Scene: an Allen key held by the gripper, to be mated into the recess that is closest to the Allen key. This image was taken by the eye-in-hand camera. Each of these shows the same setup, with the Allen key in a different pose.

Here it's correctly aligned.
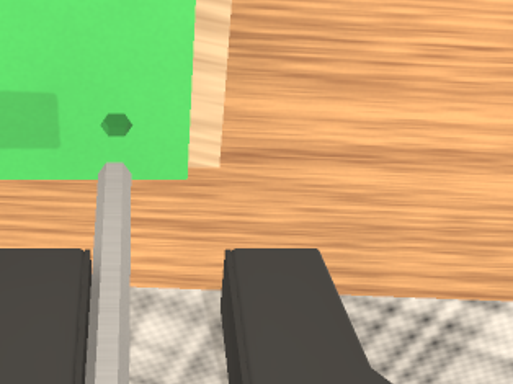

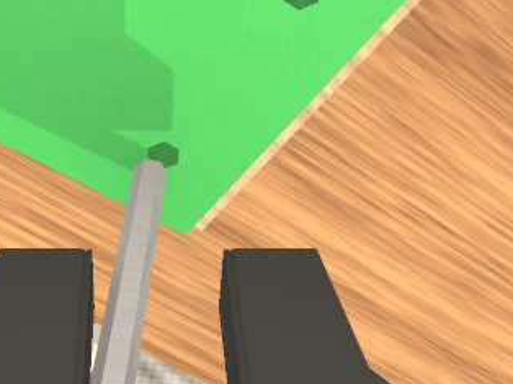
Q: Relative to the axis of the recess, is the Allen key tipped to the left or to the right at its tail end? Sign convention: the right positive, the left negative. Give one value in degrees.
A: -5.8
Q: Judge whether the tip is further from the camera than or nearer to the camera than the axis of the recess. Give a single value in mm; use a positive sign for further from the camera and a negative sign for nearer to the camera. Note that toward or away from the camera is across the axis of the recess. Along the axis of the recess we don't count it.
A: 1.7
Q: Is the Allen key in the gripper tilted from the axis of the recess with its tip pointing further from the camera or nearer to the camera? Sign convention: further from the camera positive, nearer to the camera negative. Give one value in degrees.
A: -1.5
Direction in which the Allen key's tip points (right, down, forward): [0.12, -0.58, 0.81]

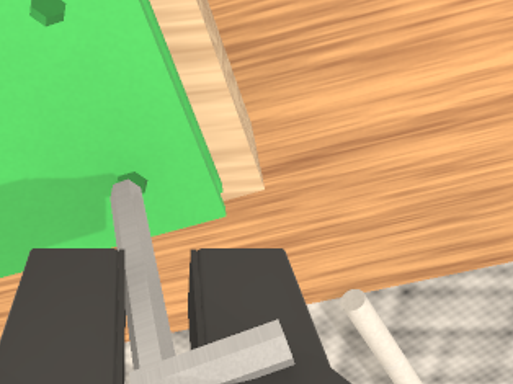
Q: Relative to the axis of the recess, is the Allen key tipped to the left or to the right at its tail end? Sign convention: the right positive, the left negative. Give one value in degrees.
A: 5.6
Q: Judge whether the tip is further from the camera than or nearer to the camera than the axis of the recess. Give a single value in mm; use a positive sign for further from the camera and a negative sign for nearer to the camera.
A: -0.6
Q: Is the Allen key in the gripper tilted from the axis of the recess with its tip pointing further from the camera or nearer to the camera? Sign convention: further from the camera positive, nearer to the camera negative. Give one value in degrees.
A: 9.9
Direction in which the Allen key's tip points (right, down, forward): [-0.11, -0.40, 0.91]

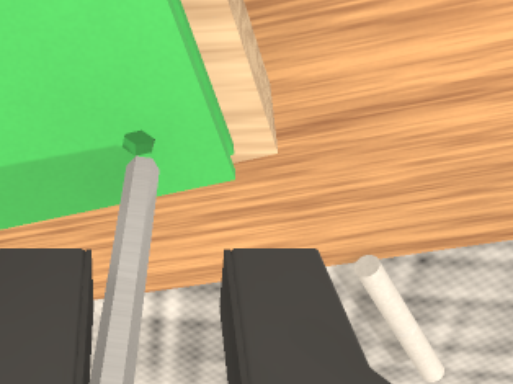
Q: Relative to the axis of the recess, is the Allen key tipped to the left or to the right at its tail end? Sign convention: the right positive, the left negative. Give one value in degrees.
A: -2.4
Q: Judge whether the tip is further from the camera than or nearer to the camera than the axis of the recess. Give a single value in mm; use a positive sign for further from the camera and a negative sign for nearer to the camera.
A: 1.5
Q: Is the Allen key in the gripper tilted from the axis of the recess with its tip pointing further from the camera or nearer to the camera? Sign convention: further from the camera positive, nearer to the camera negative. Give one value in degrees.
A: 0.6
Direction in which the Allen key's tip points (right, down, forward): [0.10, -0.60, 0.79]

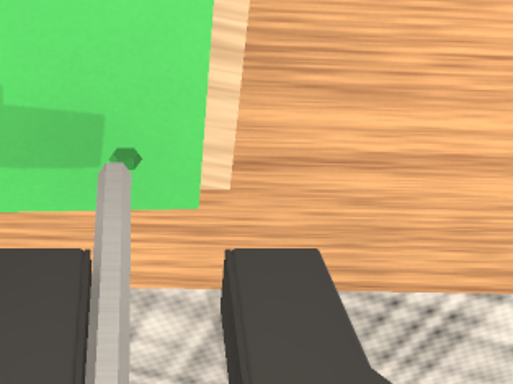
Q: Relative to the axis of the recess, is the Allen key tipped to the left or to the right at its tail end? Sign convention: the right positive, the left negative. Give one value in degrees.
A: -1.4
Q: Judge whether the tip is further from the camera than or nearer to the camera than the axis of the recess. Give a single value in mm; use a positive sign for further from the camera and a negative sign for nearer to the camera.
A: -1.2
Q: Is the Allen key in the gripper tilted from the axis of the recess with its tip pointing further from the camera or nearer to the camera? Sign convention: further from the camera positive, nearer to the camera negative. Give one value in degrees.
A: 5.0
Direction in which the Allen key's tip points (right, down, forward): [-0.01, -0.55, 0.83]

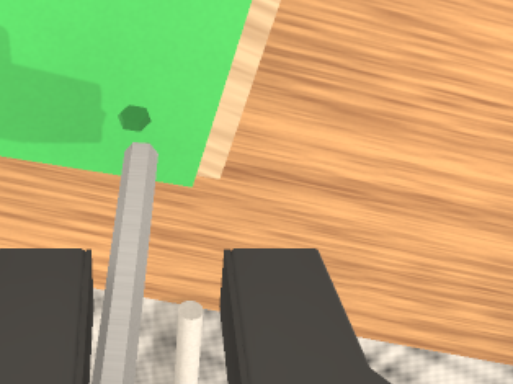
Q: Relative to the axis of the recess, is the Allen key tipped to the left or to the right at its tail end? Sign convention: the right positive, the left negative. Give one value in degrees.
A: -5.6
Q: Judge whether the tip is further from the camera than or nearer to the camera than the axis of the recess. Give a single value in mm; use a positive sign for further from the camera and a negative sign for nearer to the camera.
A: 0.8
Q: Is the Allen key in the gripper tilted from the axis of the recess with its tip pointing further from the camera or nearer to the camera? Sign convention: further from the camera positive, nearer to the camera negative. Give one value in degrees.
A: -12.6
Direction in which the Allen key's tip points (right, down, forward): [0.09, -0.72, 0.69]
